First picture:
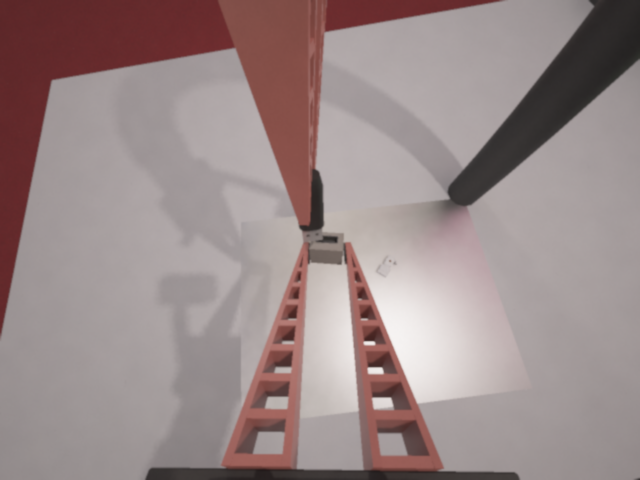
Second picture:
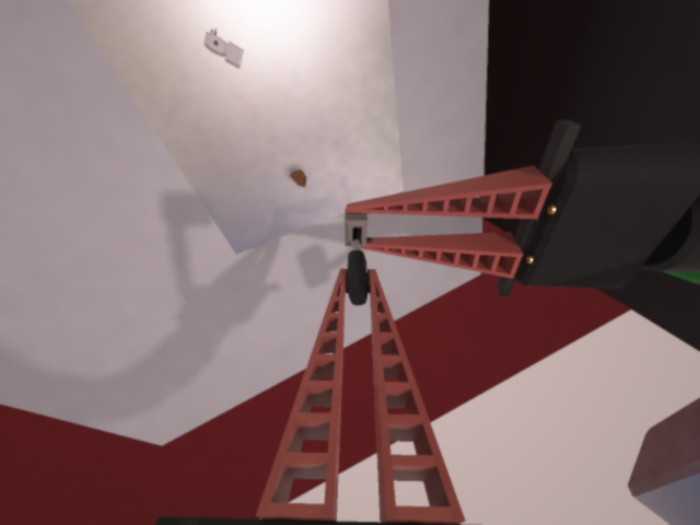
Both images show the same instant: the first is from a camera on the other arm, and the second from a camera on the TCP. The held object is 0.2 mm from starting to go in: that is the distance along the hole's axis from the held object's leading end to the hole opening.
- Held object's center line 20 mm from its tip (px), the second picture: [357, 266]
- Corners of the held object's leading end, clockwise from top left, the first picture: [302, 237], [321, 234], [322, 239], [303, 242]
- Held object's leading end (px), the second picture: [357, 246]
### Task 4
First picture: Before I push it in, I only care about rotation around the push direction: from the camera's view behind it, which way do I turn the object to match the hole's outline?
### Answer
Clockwise
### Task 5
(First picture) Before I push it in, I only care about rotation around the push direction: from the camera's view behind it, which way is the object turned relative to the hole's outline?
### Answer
Counterclockwise
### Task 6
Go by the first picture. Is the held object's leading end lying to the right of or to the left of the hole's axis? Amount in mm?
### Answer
Left, 8.8 mm
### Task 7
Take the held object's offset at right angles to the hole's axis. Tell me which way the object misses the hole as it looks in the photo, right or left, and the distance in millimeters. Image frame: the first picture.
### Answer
Left, 8.8 millimeters
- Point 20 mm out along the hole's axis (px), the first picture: [326, 215]
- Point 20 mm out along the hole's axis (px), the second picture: [357, 255]
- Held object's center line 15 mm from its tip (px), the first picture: [311, 221]
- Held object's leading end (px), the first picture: [312, 238]
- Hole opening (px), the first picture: [327, 239]
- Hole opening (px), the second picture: [357, 235]
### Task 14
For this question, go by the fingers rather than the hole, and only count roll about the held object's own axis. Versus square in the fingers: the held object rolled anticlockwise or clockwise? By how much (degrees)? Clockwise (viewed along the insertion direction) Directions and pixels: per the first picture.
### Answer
Anticlockwise, 15°
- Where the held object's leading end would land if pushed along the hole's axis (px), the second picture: [357, 246]
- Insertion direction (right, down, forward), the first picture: [0.03, 0.64, 0.77]
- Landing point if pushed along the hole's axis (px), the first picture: [312, 238]
